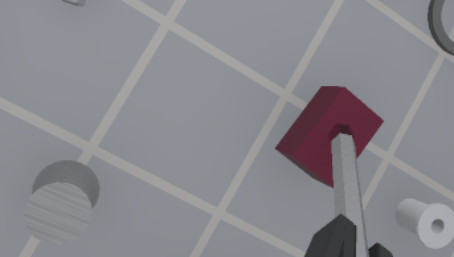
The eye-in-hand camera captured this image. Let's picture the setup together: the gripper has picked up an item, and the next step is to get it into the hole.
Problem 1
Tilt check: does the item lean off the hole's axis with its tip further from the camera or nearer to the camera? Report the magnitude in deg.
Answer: further, 13°
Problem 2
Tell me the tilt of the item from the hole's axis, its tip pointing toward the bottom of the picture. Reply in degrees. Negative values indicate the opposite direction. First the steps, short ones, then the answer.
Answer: Tip at [343, 142]
30 mm back along its center line: [347, 187]
If it were straight, that would be at [379, 152]
The difference has a component of 42.2 px toward the bottom of the picture
At about 3.21 px/mm, that's 42.2 / 3.21 = 13.1 mm
Its back end leans asin(13.1 / 30) = 26° that way, so its tip points toward the top of the picture
=> -26
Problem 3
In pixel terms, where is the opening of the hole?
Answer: [341, 136]
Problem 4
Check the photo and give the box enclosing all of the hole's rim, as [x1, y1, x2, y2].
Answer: [330, 125, 352, 148]
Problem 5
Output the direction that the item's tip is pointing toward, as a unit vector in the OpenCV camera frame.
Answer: [-0.02, -0.42, 0.91]
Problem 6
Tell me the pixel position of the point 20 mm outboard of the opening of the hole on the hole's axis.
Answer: [363, 142]
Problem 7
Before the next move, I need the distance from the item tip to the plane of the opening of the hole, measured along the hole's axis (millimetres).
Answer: 3.0 mm
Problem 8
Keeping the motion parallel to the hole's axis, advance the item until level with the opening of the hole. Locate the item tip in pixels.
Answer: [340, 142]
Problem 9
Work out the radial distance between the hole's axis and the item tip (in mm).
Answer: 2.0 mm
